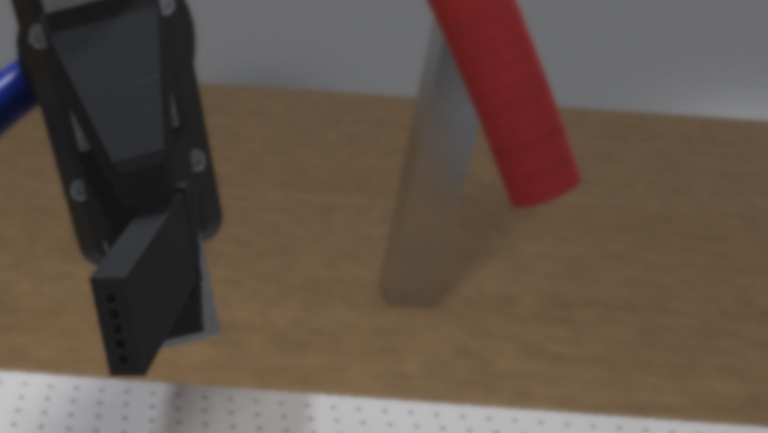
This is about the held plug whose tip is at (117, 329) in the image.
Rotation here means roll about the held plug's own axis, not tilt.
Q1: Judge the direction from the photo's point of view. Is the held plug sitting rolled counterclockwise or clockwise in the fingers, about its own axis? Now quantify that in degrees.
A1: clockwise, 3°
